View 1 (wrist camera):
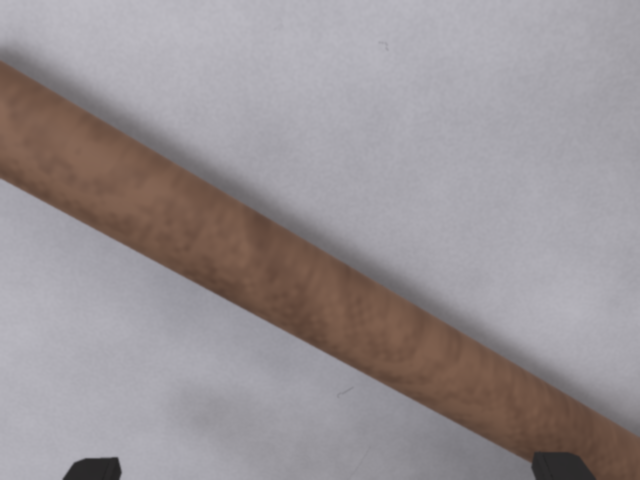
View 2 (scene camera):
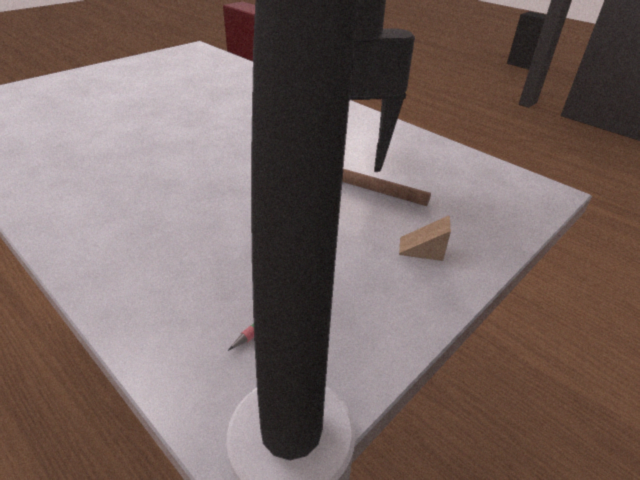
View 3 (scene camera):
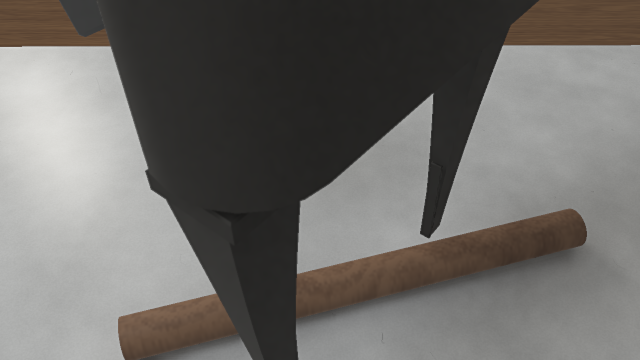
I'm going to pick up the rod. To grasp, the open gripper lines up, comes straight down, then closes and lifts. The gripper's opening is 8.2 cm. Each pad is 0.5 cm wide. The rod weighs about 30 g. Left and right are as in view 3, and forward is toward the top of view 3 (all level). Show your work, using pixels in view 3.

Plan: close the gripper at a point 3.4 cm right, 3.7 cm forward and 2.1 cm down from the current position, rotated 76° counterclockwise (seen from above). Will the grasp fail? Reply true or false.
Open fingertips: (375, 207) and (508, 321)
Their height above the table: 0.5 cm
Way in: clear.
The fingers overlap it by 1.3 cm from their tips.
Width at the pads: 1.9 cm
Once gripped, the pads press on it about 20° from head-on.
Weight: about 30 g
Center of mass: (366, 278), 3.6 cm horizontally from the middle of where it's gripped
The pads can hold that.
Answer: false
